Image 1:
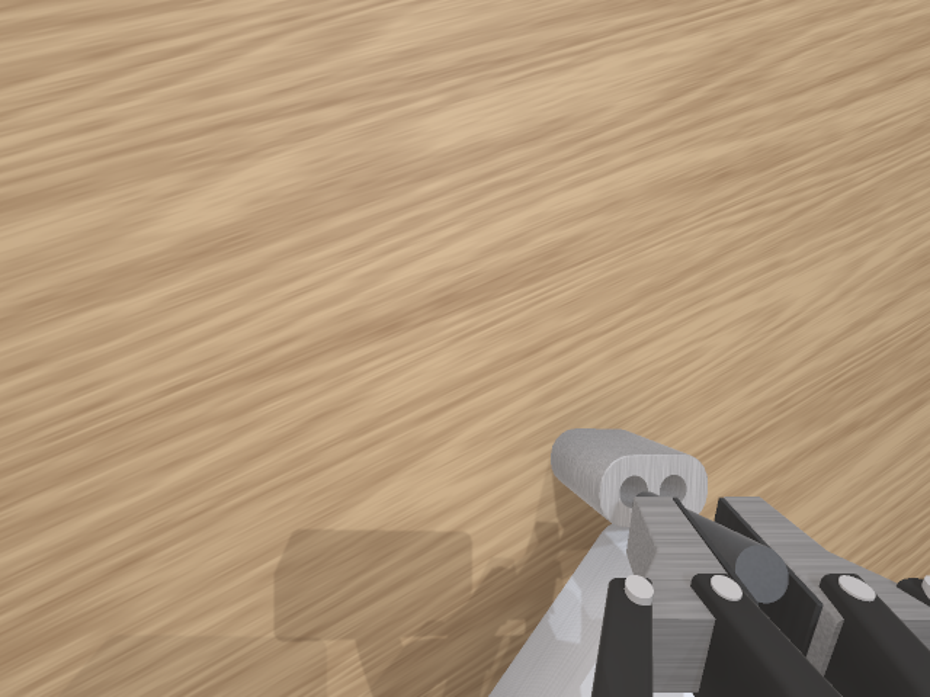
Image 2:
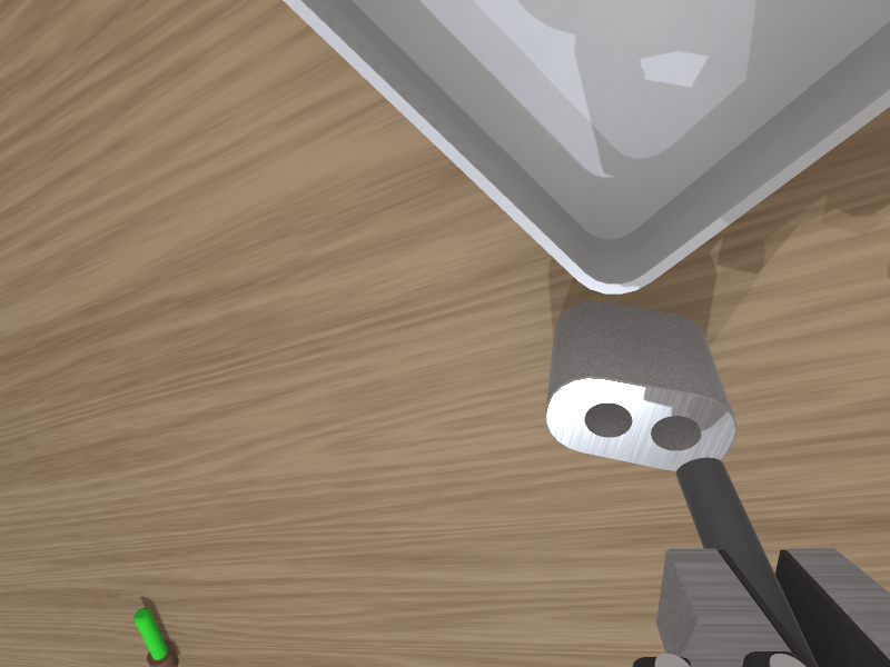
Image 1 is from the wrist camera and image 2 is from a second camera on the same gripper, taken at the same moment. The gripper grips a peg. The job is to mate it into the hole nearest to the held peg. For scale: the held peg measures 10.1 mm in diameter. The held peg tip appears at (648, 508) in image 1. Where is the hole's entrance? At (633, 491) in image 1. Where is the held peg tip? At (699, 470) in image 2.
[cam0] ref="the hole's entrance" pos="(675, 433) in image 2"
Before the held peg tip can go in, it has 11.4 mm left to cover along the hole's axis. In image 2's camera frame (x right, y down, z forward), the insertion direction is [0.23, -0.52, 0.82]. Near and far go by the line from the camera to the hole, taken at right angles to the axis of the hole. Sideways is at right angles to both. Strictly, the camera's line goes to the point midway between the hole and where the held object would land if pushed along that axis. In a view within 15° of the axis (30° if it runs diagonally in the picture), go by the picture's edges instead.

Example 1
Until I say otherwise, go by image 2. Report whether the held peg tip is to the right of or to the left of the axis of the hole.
right
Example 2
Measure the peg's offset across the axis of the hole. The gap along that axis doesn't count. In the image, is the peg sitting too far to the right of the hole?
Yes
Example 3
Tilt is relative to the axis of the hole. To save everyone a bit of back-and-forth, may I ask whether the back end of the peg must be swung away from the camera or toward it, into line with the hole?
Toward
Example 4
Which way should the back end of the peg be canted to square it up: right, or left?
It should be canted left.
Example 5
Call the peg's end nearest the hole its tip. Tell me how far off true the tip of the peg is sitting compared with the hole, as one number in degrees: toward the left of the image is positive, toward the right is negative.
8°
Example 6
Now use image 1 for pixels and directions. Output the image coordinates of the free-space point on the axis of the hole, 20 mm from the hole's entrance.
(678, 519)
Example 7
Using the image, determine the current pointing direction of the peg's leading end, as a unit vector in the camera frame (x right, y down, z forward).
[0.01, 0.18, 0.98]
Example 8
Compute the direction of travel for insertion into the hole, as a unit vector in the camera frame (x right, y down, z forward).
[-0.22, 0.00, 0.98]
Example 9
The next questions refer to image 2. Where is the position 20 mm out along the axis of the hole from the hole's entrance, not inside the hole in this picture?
(689, 499)
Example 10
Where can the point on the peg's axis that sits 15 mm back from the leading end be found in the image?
(727, 536)
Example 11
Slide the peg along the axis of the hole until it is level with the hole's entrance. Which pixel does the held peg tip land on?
(691, 435)
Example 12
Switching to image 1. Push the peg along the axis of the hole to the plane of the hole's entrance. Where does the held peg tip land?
(625, 493)
